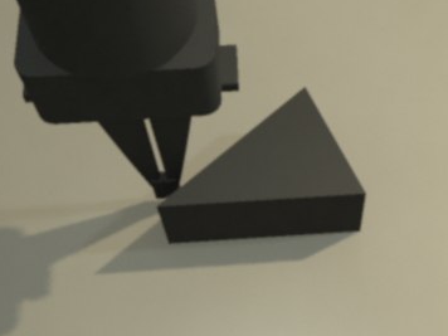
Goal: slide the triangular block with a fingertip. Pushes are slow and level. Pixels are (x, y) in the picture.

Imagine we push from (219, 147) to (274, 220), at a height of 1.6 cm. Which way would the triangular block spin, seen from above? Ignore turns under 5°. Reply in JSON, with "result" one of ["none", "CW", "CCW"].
{"result": "CCW"}
